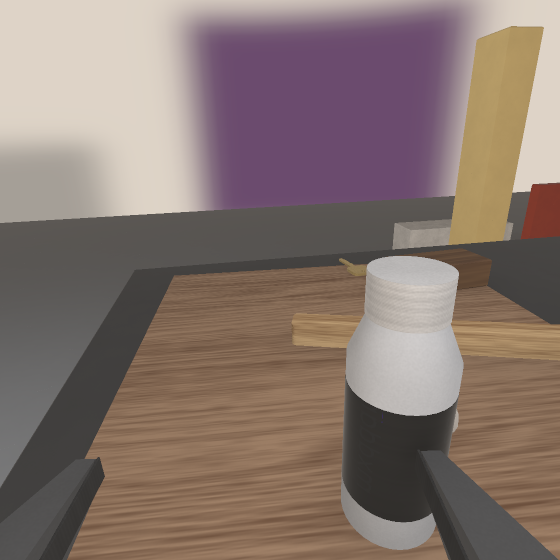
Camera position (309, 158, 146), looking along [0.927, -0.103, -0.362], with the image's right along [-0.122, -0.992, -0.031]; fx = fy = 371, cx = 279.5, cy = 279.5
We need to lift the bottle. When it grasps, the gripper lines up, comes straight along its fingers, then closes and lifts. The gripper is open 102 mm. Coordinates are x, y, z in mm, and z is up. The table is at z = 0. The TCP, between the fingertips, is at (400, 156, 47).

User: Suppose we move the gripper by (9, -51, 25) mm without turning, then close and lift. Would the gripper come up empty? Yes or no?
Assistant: No

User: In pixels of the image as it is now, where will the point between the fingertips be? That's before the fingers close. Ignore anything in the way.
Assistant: (403, 366)

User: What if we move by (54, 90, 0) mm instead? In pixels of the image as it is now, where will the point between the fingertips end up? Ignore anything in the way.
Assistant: (42, 387)

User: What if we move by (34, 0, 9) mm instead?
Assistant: (251, 377)
